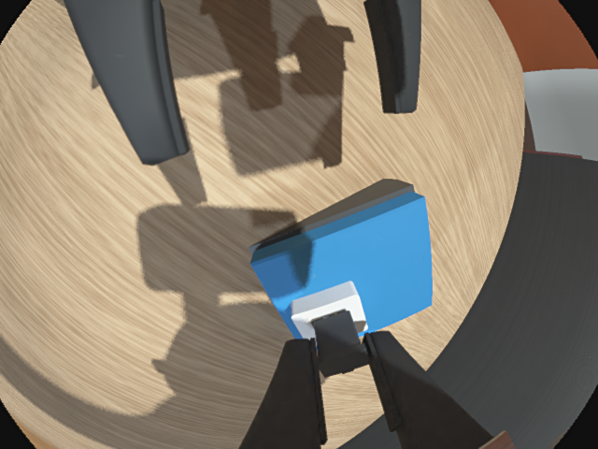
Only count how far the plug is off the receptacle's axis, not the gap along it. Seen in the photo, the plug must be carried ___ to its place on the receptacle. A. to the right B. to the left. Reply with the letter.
B

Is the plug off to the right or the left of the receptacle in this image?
The right

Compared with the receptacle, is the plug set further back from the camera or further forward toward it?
Further forward

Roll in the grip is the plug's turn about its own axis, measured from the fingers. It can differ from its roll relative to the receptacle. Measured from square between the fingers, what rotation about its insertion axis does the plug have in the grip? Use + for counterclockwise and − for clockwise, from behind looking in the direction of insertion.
21°
